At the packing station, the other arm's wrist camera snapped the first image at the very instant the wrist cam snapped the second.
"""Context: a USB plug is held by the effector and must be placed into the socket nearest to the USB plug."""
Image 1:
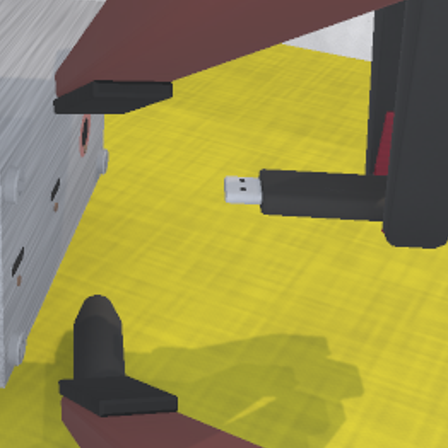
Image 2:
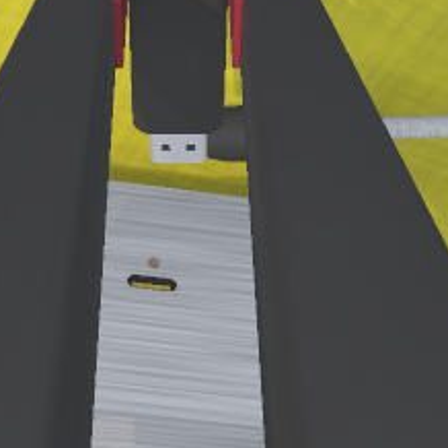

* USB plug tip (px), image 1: [225, 189]
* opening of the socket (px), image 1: [55, 189]
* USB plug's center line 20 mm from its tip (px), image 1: [327, 195]
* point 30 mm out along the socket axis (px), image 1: [199, 207]
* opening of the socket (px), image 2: [152, 283]
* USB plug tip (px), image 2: [178, 157]
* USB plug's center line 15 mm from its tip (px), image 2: [178, 80]
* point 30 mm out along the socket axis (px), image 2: [176, 158]
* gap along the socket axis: 34.7 mm
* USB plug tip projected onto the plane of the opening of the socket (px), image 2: [148, 305]
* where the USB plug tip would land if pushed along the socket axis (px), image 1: [55, 169]
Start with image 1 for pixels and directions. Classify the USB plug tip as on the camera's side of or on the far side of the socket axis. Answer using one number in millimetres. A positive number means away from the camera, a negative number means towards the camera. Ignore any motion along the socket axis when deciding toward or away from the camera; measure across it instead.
-1.9
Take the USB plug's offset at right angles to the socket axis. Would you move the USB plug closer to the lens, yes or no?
No
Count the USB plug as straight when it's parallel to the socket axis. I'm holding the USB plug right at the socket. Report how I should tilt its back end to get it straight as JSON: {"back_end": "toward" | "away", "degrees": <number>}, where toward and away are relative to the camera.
{"back_end": "toward", "degrees": 7}
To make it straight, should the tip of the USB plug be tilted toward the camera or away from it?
The tip should be tilted 7° away from the camera.
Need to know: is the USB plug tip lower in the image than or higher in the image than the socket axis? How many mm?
4.2 mm higher
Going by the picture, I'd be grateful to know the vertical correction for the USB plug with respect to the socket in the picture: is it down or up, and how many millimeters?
Down, 4.2 mm
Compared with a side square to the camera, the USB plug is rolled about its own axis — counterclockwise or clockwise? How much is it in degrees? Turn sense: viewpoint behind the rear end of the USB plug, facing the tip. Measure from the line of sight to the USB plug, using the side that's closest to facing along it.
29° counterclockwise
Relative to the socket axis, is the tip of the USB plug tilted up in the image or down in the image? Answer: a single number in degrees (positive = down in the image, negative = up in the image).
4
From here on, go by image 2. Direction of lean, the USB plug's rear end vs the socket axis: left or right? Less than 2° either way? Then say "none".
left
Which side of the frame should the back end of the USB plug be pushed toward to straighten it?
Right
